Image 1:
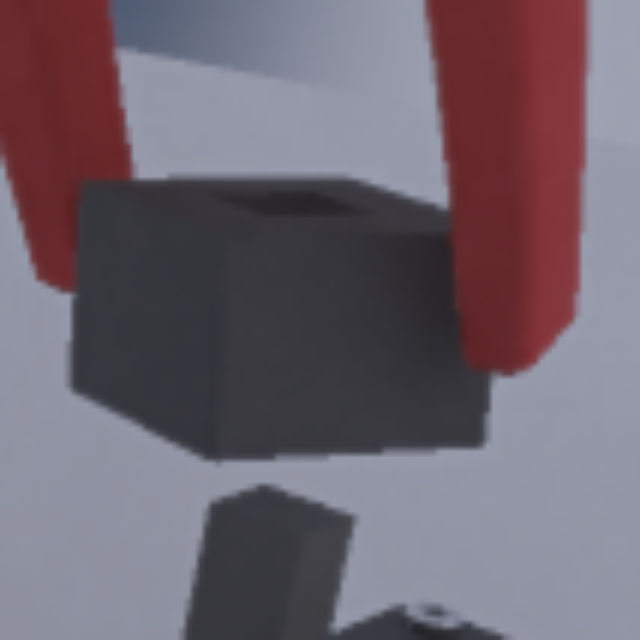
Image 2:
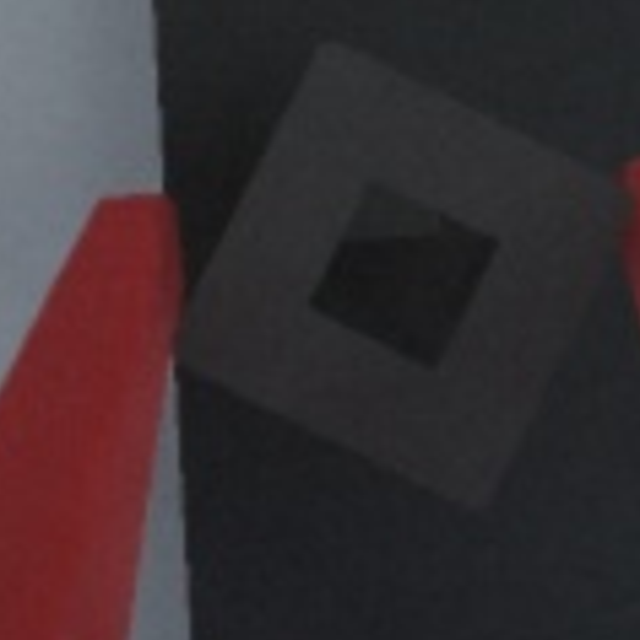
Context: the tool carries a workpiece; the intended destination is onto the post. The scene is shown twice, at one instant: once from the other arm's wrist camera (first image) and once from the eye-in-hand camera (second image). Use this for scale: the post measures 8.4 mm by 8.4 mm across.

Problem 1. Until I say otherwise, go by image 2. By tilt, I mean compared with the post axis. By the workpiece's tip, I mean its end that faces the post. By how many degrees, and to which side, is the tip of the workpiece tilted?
7° to the right

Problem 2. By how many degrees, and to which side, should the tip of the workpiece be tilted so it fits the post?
7° to the left

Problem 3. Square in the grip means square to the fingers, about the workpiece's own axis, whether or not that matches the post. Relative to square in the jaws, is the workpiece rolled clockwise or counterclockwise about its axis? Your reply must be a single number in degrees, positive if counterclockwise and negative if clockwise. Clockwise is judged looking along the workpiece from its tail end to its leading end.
-31

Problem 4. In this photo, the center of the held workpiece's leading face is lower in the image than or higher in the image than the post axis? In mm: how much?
Lower, 5 mm

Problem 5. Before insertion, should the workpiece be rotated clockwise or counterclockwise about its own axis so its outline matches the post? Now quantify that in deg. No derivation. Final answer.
Counterclockwise, 31 degrees

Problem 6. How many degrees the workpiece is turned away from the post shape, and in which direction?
31° clockwise
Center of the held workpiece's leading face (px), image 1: (271, 417)
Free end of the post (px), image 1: (283, 509)
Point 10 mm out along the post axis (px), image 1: (308, 385)
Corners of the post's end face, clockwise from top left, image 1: (209, 501), (264, 483), (356, 516), (303, 536)
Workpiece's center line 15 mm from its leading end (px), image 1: (289, 217)
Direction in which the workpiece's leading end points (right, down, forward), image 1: [-0.06, 0.95, 0.30]
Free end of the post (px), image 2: (385, 185)
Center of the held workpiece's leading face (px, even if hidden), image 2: (402, 253)
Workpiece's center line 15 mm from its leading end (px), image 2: (403, 272)
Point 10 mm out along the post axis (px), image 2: (401, 189)
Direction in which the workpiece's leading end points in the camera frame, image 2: [-0.03, 0.07, 1.00]
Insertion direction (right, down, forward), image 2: [-0.15, 0.08, 0.99]
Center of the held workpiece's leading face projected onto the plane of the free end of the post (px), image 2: (389, 245)
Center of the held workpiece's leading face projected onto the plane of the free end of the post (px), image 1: (251, 520)

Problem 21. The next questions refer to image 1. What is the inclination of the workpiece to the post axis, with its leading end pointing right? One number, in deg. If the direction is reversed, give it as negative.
6

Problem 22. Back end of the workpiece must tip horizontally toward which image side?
Right
